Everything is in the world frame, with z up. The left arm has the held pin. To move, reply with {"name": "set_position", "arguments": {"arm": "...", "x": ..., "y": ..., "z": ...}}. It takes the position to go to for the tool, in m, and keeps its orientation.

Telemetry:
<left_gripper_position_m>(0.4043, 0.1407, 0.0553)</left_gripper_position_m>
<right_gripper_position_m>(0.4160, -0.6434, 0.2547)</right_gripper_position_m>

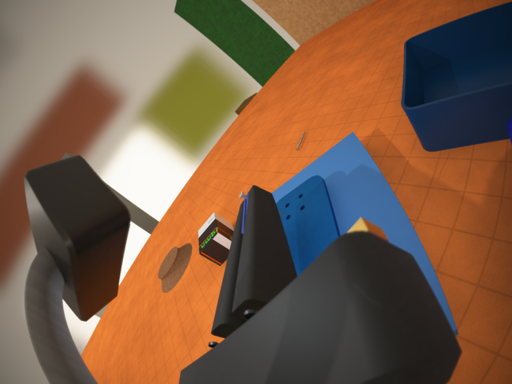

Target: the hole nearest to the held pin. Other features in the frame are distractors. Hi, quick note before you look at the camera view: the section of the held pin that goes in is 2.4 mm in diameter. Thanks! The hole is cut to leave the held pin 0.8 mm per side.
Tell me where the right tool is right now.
(0.4160, -0.6434, 0.2547)
